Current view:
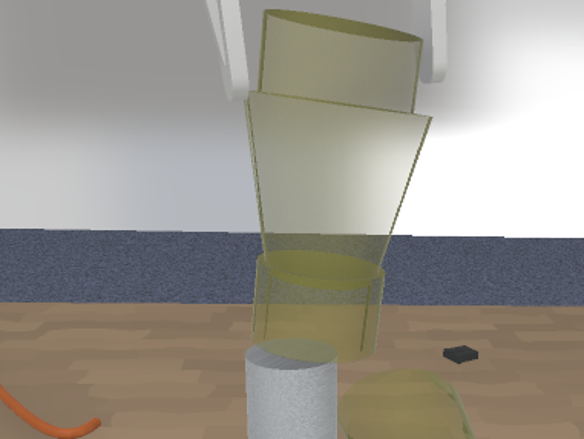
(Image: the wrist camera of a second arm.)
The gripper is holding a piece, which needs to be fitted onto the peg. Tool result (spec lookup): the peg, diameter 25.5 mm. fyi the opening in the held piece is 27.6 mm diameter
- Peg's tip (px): [291, 353]
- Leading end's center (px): [313, 342]
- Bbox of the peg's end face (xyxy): [245, 338, 337, 369]
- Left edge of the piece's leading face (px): [251, 336]
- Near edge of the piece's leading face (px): [315, 363]
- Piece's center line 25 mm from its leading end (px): [323, 254]
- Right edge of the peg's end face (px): [337, 352]
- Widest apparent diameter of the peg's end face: 92 px
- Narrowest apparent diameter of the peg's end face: 32 px
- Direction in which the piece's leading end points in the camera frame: [-0.14, 0.95, 0.29]
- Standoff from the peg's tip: 3.7 mm
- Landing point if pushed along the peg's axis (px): [313, 354]
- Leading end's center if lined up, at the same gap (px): [291, 340]
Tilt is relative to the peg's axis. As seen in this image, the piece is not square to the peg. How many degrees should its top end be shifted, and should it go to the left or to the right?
6 degrees, to the left
